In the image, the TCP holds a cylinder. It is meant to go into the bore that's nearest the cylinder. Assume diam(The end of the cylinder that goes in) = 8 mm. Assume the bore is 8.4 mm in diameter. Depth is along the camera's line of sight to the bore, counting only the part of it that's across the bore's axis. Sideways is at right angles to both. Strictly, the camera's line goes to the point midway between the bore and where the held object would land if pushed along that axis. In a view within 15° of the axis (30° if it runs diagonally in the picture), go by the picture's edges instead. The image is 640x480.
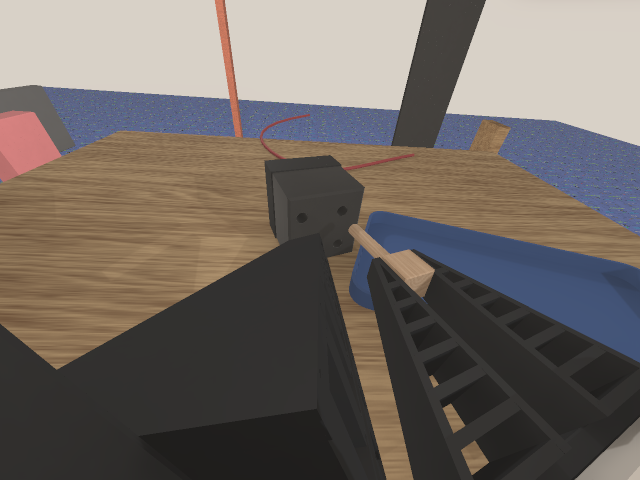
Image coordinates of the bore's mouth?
(342, 211)
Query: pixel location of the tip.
(352, 228)
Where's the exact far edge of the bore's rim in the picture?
(345, 214)
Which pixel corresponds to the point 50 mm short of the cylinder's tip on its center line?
(400, 273)
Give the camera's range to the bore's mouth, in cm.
17.5 cm
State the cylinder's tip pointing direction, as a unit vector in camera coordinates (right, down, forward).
[-0.40, -0.52, 0.76]
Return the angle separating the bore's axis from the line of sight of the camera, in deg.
43°
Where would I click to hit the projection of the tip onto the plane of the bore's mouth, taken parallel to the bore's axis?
(341, 215)
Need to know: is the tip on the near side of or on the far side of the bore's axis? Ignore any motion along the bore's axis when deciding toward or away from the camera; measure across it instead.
far side
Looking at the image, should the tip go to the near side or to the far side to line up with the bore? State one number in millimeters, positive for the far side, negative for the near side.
-2.5
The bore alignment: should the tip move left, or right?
right
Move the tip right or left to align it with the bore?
right
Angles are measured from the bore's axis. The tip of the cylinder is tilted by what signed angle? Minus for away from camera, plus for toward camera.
-4°
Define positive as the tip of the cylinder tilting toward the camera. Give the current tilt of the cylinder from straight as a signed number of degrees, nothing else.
-4
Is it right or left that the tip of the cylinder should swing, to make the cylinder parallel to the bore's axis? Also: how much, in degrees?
right, 4°
